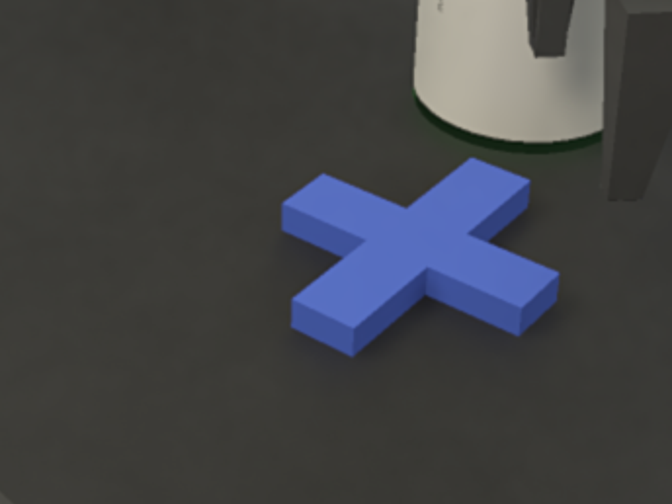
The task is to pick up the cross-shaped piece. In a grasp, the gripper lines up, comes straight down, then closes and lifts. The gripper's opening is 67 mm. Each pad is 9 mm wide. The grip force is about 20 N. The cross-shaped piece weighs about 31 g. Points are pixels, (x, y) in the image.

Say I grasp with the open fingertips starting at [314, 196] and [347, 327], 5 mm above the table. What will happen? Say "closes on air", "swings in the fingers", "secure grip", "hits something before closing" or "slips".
hits something before closing
